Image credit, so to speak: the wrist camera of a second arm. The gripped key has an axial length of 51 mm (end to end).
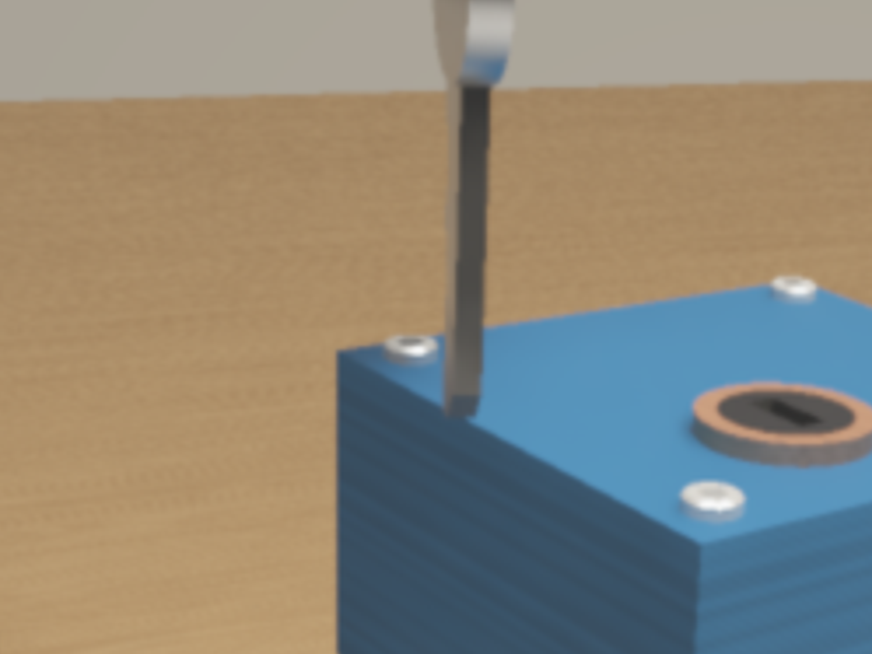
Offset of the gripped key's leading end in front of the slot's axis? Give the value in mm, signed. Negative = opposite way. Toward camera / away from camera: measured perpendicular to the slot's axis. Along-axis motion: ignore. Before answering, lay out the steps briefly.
Lower end at (459, 413), slot at (786, 412)
Gap along the axis ≈ 0.2 mm
Pushed straight in, it lands at (459, 415)
Its miss has a component of 20.0 px toward the viewer
Scale that way ≈ 3.45 px/mm
Offset = 20.0 / 3.45 = 5.8 mm
Answer: 5.8
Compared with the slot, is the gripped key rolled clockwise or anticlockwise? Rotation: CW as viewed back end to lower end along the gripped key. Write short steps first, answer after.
Across its lower end, its midline runs from (445, 413) to (473, 413)
Matched to the slot, that would run from (447, 415) to (471, 411)
So it's rolled about 23° clockwise
Answer: clockwise
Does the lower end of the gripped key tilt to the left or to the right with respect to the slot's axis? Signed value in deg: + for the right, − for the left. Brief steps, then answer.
Lower end at (459, 413)
30 mm back along its center line: (468, 85)
If it were straight, that would be at (465, 85)
The difference has a component of 2.5 px to the right
At about 11.68 px/mm, that's 2.5 / 11.68 = 0.2 mm
Its back end leans asin(0.2 / 30) = 0° that way
Answer: 0
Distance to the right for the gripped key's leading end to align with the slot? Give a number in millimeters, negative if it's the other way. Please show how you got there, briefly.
Lower end at (459, 413), slot at (786, 412)
Gap along the axis ≈ 0.2 mm
Pushed straight in, it lands at (459, 415)
Its miss has a component of 326.1 px to the left
Scale that way ≈ 10.74 px/mm
Offset = 326.1 / 10.74 = 30.4 mm
Answer: 30.4
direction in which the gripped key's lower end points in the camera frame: [-0.08, 0.93, 0.35]
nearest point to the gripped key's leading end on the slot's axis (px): (786, 410)
